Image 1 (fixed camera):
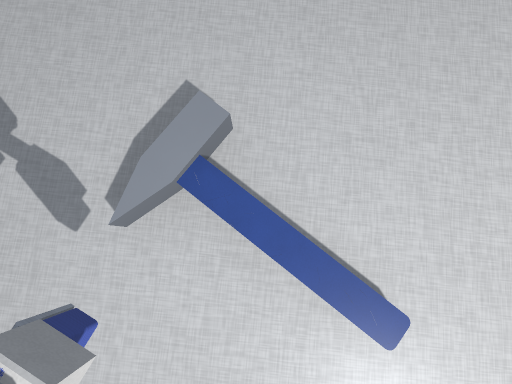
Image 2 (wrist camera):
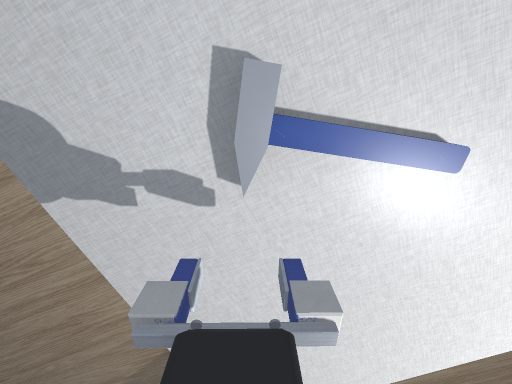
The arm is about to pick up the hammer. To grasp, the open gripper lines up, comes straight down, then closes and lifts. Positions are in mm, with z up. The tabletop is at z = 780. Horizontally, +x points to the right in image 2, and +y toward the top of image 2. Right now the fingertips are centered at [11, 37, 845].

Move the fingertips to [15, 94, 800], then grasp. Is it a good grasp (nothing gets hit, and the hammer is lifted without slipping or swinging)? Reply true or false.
true

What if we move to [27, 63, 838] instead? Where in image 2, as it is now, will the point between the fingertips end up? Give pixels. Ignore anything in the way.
[266, 227]

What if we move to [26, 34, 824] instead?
[262, 250]

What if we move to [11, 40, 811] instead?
[243, 235]

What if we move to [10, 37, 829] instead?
[240, 252]
